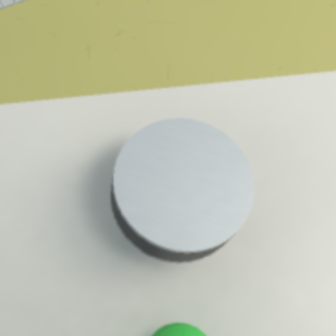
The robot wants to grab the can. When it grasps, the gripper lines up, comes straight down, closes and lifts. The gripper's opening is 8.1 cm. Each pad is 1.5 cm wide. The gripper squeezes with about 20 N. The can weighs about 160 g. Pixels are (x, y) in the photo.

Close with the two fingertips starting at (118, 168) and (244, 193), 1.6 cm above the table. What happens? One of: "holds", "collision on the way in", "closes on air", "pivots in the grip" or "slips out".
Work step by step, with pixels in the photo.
Way in: a finger hits the can at (117, 168).
Answer: collision on the way in
